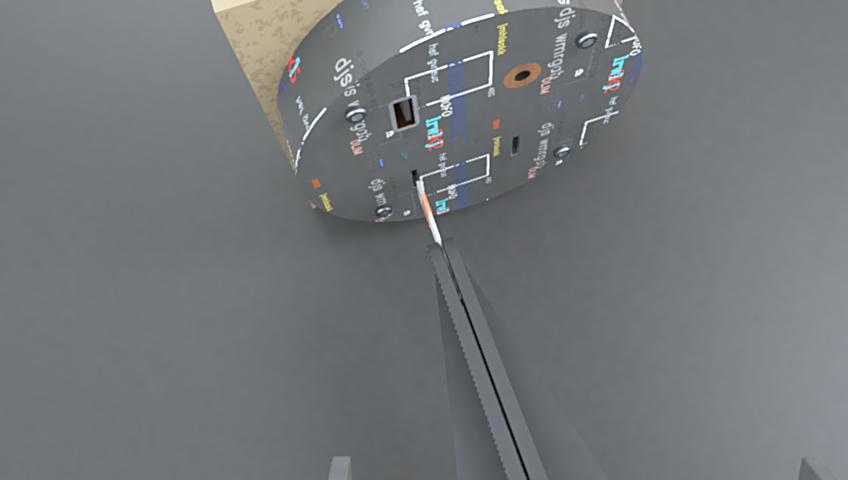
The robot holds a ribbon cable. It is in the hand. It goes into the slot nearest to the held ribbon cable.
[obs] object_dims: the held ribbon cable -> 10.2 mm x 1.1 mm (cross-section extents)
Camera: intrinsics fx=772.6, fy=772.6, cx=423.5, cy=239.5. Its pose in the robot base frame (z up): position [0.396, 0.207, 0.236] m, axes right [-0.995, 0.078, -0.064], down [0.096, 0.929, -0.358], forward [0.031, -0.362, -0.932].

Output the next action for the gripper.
It's lined up and straight, so push it straight in.
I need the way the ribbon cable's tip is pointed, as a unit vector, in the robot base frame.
[0.24, -0.97, 0.00]
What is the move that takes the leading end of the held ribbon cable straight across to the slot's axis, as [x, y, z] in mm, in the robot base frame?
[0.0, 0.0, -0.3]
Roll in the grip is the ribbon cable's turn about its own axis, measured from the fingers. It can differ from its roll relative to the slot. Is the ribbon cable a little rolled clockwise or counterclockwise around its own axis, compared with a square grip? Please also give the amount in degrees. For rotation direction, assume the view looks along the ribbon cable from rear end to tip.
2° clockwise
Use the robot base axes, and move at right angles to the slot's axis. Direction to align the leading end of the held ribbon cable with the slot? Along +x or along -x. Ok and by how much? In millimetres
0.0 mm
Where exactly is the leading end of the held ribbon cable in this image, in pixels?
(419, 188)
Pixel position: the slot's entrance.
(415, 178)
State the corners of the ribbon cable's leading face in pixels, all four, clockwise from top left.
(416, 181), (419, 180), (422, 195), (418, 196)
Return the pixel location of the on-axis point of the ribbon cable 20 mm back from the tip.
(442, 251)
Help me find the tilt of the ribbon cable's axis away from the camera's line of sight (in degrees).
65
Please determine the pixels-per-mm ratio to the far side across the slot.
1.5
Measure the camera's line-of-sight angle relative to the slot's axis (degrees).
65
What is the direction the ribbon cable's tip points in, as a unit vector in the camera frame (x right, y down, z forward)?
[-0.31, -0.88, 0.36]
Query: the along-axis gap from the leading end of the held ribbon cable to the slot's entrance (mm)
3.4
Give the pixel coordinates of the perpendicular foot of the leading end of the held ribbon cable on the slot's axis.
(419, 189)
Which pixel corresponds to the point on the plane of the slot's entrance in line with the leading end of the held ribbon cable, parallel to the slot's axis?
(415, 178)
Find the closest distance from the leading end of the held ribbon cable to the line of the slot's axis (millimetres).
0.3
